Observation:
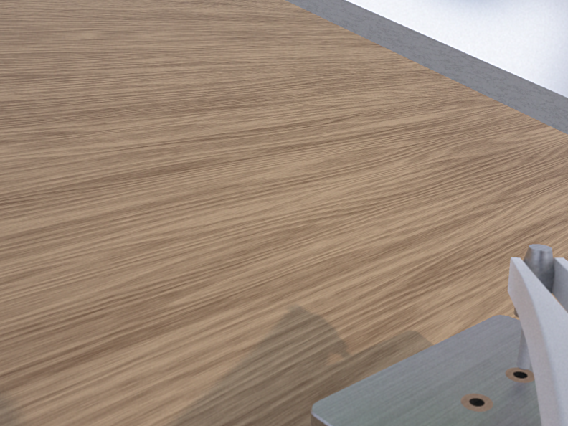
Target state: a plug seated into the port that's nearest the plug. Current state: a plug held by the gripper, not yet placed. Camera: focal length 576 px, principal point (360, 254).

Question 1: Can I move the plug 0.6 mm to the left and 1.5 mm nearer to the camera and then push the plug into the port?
No. That move goes the wrong way. Move the plug 0.6 mm to the left and 1.5 mm further from the camera. Then slide it straight in.
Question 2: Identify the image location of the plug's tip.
(522, 367)
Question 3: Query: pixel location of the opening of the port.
(520, 375)
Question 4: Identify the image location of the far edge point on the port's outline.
(520, 371)
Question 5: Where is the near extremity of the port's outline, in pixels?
(519, 378)
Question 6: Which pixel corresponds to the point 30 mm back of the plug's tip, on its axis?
(536, 277)
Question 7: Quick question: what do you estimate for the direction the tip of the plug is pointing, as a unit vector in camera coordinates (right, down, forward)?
[-0.04, 0.95, 0.32]
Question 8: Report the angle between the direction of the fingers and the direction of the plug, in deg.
90°
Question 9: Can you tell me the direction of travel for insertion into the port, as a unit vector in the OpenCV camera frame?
[0.00, 0.95, 0.32]
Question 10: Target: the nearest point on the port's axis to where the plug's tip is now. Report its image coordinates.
(521, 365)
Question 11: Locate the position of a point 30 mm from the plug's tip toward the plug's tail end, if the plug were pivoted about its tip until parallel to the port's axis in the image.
(532, 277)
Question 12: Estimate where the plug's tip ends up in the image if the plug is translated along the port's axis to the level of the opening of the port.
(521, 377)
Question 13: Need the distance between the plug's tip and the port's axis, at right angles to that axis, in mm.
1.6 mm
